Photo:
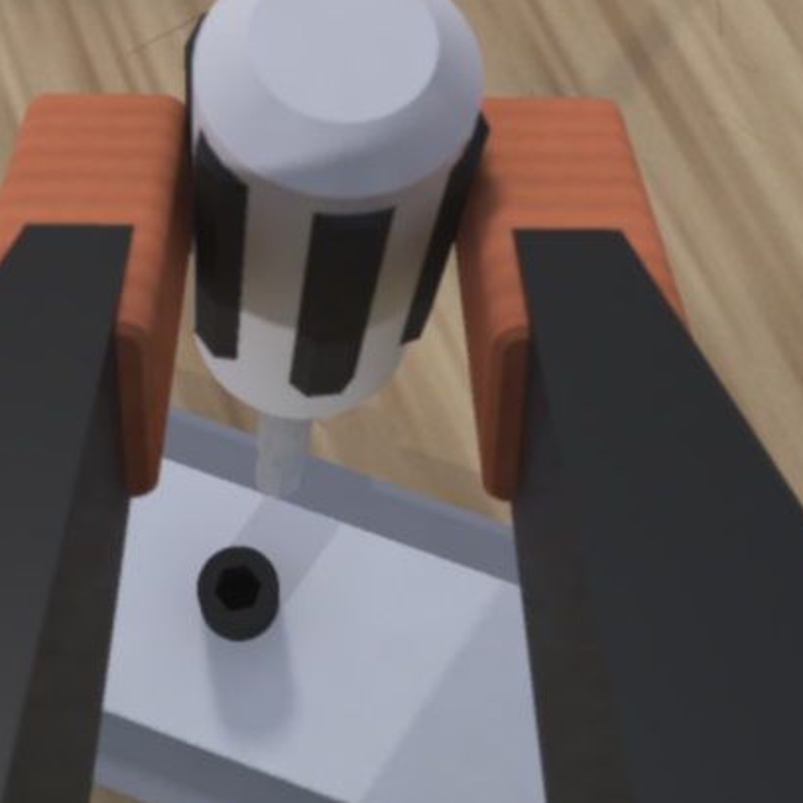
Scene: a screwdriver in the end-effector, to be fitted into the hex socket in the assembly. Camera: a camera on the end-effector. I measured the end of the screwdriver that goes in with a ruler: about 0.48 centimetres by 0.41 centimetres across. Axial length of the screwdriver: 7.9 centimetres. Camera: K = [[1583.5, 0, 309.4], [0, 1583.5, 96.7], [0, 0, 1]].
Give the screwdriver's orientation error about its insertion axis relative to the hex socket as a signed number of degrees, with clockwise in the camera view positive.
-19°
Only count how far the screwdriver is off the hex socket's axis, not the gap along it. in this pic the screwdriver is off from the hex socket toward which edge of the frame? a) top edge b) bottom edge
a
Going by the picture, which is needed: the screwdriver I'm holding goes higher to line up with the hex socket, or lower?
lower
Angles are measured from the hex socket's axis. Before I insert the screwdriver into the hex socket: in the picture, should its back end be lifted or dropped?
Dropped
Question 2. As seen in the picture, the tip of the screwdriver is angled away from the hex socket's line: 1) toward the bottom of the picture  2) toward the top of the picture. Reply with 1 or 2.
1
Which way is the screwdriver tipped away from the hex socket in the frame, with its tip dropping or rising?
dropping
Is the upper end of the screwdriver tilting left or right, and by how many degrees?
Right, 3 degrees
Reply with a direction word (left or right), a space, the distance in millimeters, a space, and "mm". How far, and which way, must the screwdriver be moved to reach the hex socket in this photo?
left 4.4 mm
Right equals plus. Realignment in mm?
-4.4 mm
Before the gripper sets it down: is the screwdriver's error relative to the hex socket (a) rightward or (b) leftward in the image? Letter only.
a
